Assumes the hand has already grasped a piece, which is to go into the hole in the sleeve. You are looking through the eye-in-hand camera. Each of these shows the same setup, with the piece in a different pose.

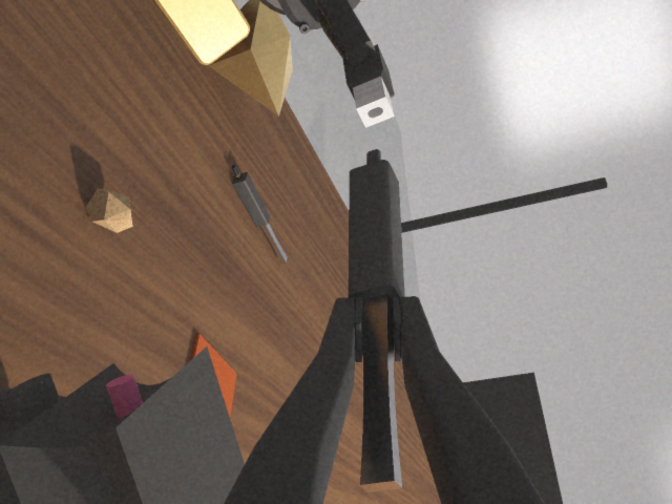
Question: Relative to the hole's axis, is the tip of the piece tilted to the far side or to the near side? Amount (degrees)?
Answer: 0.0 degrees
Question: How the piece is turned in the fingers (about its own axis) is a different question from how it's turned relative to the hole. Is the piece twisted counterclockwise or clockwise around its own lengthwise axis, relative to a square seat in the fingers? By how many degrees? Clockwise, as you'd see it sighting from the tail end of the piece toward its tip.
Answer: counterclockwise, 20.3 degrees
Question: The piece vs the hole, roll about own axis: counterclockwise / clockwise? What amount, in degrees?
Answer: counterclockwise, 0.4 degrees
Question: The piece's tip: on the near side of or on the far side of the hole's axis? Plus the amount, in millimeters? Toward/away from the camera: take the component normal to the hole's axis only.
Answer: near side, 2.1 mm
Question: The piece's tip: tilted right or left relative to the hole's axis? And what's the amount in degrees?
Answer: right, 5.9 degrees
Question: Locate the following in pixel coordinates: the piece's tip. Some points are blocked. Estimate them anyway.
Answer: (373, 153)
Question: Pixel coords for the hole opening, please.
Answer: (375, 112)
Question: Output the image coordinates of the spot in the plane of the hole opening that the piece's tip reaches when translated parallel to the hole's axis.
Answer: (365, 109)

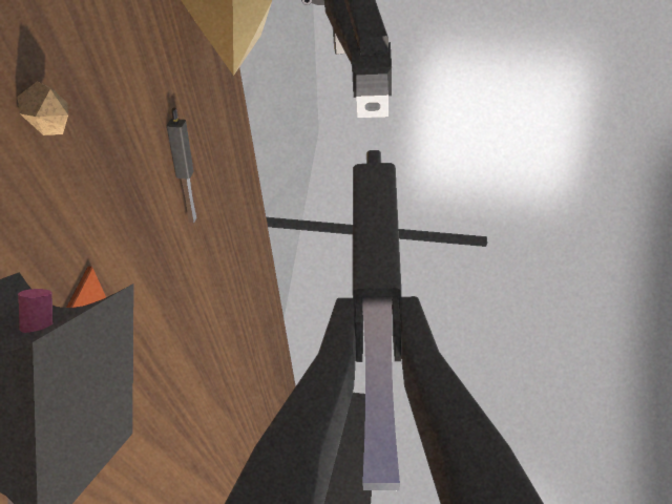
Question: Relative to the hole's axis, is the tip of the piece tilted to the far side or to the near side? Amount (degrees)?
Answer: 0.0 degrees
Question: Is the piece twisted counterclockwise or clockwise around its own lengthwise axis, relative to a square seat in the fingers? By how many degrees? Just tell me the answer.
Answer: 0.0 degrees
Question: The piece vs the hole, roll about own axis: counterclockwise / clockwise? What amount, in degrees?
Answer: 0.0 degrees
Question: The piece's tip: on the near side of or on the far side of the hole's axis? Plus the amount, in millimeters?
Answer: 0.0 mm
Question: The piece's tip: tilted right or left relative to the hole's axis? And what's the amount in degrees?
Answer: 0.0 degrees
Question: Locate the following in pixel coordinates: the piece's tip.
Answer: (373, 153)
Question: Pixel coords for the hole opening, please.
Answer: (372, 106)
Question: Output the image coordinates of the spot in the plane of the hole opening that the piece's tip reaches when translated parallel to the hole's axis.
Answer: (372, 106)

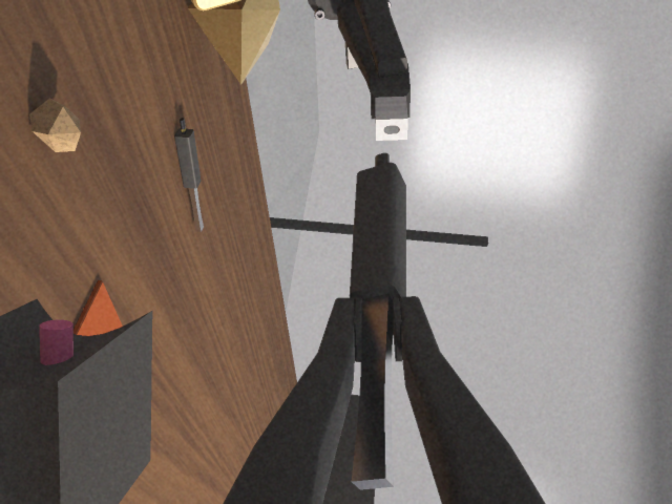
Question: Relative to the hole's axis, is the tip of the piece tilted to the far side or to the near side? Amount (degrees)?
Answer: far side, 1.7 degrees
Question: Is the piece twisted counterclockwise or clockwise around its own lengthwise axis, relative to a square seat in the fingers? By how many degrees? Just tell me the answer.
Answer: counterclockwise, 20.6 degrees
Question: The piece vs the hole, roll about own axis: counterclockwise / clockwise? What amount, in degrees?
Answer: counterclockwise, 20.7 degrees
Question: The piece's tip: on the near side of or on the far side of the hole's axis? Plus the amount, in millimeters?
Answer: near side, 2.8 mm
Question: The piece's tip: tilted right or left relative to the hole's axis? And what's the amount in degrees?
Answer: right, 2.4 degrees
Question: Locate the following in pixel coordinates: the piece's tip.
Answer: (382, 156)
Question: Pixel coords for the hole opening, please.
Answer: (391, 129)
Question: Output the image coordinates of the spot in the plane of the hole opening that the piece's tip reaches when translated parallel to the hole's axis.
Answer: (381, 123)

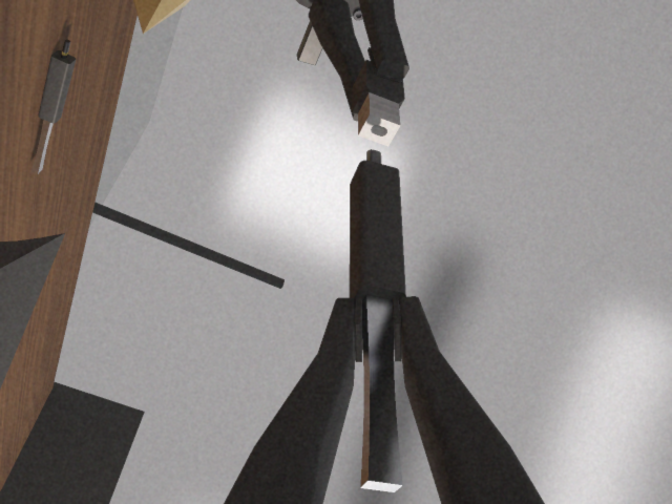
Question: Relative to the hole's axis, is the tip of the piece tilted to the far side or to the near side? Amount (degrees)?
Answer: near side, 3.4 degrees
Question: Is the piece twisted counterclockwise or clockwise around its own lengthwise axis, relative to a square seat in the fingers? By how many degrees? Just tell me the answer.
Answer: clockwise, 21.2 degrees
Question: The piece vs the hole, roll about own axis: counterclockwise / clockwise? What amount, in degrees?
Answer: counterclockwise, 4.9 degrees
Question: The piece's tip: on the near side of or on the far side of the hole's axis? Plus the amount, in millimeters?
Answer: far side, 3.4 mm
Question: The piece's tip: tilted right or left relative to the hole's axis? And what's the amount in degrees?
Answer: right, 0.3 degrees
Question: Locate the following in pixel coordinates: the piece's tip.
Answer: (373, 153)
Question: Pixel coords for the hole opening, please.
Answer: (379, 130)
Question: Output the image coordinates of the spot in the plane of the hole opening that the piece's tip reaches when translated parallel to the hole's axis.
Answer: (373, 140)

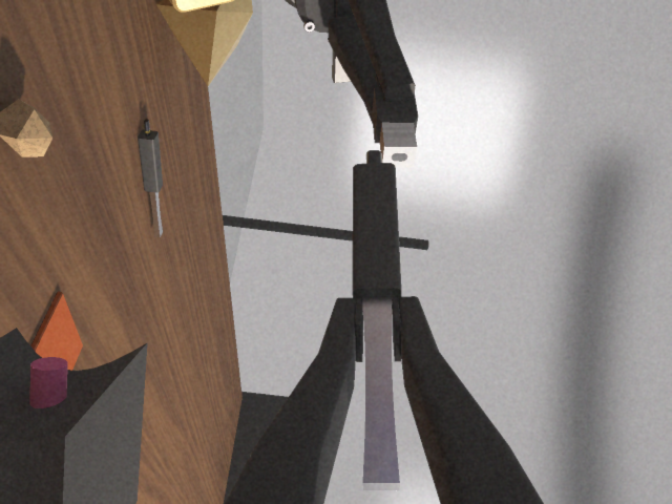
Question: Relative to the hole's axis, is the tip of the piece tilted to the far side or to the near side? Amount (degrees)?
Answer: far side, 0.6 degrees
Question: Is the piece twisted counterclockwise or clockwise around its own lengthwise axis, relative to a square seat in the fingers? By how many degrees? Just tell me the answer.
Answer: 0.0 degrees
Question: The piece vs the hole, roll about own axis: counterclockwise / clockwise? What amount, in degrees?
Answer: counterclockwise, 5.6 degrees
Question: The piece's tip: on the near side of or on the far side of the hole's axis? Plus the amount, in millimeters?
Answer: near side, 7.1 mm
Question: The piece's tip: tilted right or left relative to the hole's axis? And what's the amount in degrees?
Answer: right, 2.4 degrees
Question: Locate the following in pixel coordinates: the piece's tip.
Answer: (373, 153)
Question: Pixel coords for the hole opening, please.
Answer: (399, 157)
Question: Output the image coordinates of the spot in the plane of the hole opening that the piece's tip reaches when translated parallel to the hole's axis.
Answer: (372, 142)

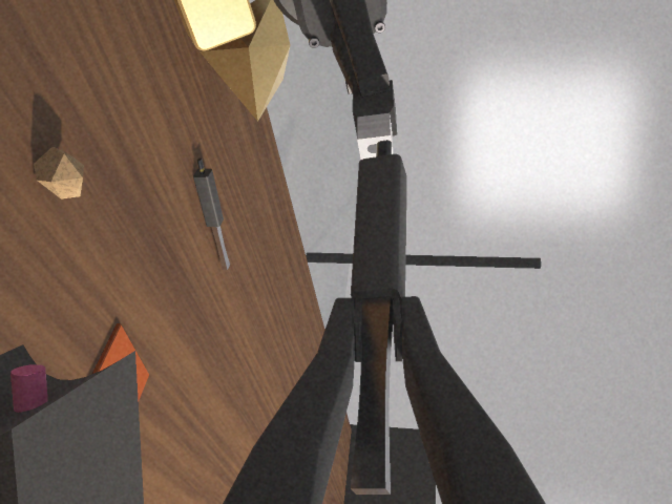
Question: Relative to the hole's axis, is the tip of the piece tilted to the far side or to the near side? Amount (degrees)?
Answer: near side, 6.9 degrees
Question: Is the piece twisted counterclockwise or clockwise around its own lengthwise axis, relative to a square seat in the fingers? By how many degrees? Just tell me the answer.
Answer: counterclockwise, 12.9 degrees
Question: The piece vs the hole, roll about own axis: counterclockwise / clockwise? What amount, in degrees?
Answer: counterclockwise, 6.6 degrees
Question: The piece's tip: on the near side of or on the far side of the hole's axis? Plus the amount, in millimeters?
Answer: near side, 6.0 mm
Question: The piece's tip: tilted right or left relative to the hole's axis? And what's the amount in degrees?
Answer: right, 2.8 degrees
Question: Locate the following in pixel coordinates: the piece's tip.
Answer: (384, 143)
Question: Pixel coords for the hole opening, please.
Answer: (375, 148)
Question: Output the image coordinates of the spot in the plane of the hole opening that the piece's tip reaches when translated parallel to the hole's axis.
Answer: (383, 131)

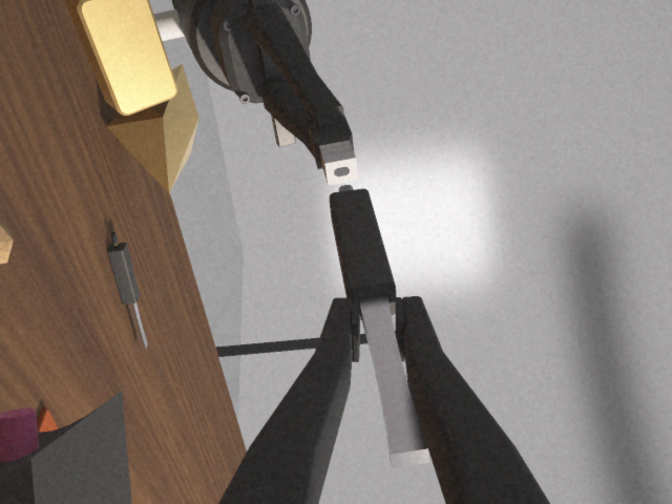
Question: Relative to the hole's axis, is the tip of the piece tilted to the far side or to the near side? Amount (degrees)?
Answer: far side, 3.3 degrees
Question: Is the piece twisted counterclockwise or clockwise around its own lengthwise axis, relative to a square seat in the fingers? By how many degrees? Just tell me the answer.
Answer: counterclockwise, 1.6 degrees
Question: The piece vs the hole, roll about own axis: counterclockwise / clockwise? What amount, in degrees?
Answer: clockwise, 1.6 degrees
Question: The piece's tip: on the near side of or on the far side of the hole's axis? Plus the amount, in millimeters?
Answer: far side, 1.1 mm
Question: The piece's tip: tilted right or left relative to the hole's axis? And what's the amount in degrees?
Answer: right, 3.0 degrees
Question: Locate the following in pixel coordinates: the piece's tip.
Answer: (345, 188)
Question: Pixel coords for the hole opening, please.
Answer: (341, 171)
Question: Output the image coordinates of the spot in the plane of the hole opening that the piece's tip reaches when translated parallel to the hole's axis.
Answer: (341, 175)

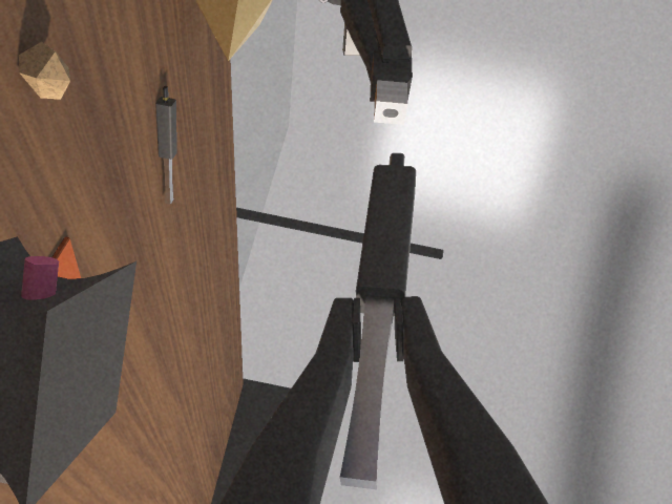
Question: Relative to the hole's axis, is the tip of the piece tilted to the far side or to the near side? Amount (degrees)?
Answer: far side, 0.8 degrees
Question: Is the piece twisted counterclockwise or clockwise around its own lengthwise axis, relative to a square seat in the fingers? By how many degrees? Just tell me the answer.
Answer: clockwise, 0.1 degrees
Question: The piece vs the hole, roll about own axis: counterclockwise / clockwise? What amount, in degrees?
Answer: counterclockwise, 7.4 degrees
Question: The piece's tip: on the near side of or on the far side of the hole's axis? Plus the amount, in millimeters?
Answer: near side, 2.3 mm
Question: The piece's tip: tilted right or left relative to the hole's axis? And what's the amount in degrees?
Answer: right, 4.7 degrees
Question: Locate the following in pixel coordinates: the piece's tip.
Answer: (397, 156)
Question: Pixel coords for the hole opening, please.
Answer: (390, 113)
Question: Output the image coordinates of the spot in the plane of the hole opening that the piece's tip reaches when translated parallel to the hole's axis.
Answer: (397, 107)
